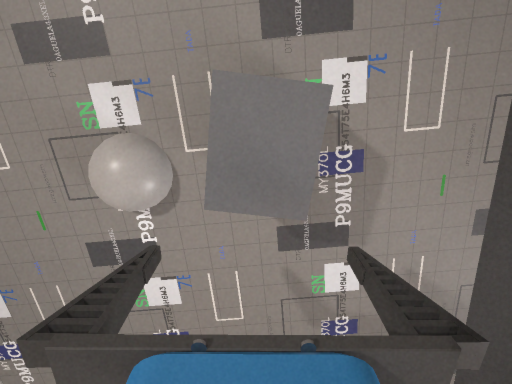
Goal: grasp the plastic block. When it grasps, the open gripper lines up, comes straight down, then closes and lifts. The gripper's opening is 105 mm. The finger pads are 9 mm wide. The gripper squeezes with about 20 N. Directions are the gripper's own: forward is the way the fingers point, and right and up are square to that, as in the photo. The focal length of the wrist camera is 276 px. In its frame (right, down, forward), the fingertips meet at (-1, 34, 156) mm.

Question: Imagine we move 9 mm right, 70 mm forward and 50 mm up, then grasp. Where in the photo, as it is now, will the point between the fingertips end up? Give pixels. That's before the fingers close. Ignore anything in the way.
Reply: (266, 142)

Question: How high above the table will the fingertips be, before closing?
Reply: 50 mm

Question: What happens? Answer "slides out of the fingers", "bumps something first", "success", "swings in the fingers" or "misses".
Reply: success

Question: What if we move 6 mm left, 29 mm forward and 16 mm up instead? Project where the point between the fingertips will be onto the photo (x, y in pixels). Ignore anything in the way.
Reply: (244, 206)

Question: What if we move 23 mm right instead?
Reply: (294, 252)
